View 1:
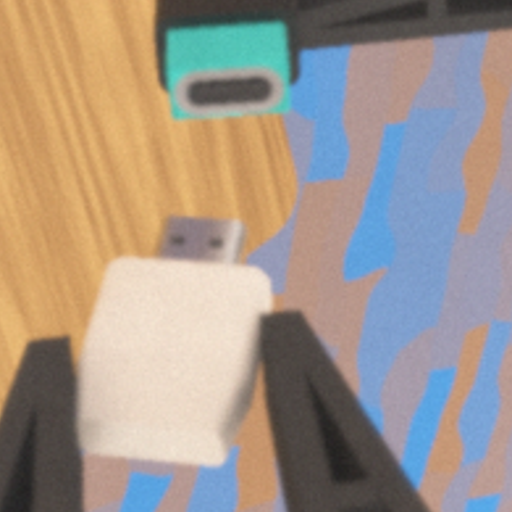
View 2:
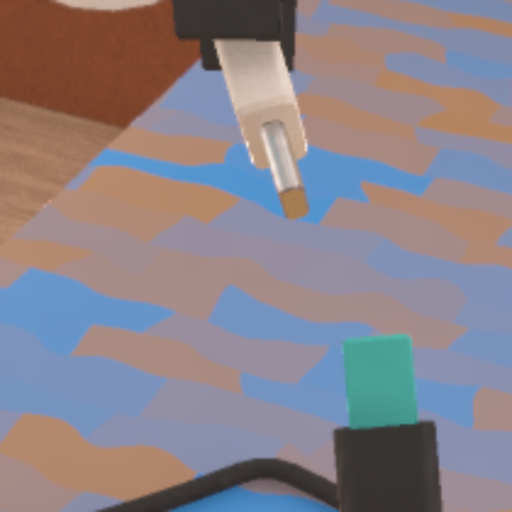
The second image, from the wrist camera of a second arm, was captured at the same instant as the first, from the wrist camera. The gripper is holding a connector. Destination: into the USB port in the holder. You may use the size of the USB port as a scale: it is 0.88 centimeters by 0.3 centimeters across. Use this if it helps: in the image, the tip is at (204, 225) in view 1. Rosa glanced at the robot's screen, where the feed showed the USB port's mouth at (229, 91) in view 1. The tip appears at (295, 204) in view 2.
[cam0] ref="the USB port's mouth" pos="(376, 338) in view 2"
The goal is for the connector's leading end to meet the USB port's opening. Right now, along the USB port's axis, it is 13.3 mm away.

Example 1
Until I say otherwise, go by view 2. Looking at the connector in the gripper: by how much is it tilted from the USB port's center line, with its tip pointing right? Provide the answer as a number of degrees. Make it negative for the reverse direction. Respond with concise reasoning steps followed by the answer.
Tip at (295, 204)
10 mm back along its center line: (266, 109)
If it were straight, that would be at (286, 98)
The difference has a component of 21.3 px left
At about 10.63 px/mm, that's 21.3 / 10.63 = 2.0 mm
Its tail end leans asin(2.0 / 10) = 12° that way, so its tip points right
=> 12
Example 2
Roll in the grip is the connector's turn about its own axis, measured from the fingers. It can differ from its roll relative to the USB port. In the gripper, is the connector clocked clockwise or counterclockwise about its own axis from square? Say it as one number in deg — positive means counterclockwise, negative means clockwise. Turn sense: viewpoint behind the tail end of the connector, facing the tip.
3
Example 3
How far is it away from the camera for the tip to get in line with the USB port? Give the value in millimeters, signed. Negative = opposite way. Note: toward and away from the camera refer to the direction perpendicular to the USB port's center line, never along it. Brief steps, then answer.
View 2: tip at (295, 204), USB port at (376, 338)
View 1: tip at (204, 225), USB port at (229, 91)
Let g be the gap along the axis, d the offset away from view 2's camera, and s the offset to the right in view 2
s ≈ -6.5 mm
In view 2 it looks 13.2 mm out along the axis: 1.0 g - 0.04 d = 13.2
In view 1 it looks -2.7 mm across the axis (right is positive): -1.0 d - 0.06 s = -2.7
Solving: g = 13.3 mm, d = 3.1 mm
=> -3.1
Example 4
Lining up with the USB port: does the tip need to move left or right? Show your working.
Tip at (295, 204), USB port at (376, 338)
Gap along the axis ≈ 13.3 mm
Pushed straight in, it lands at (307, 345)
Its miss has a component of 69.8 px left
Scale that way ≈ 10.75 px/mm
Offset = 69.8 / 10.75 = 6.5 mm
=> Right
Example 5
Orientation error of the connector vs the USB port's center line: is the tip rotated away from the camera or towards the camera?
Towards
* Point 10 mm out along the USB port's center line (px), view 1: (231, 144)
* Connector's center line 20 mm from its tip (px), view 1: (161, 397)
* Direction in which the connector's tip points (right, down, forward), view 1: [0.18, -0.69, 0.71]
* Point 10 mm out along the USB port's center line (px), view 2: (367, 230)
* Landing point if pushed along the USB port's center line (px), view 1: (204, 150)
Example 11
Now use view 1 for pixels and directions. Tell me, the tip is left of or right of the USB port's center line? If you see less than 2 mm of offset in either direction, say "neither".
Left
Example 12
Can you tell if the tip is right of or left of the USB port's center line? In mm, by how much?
Left, 2.6 mm
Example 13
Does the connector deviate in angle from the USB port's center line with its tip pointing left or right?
Right
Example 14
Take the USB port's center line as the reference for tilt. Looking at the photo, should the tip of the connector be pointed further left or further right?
It should be pointed further left.
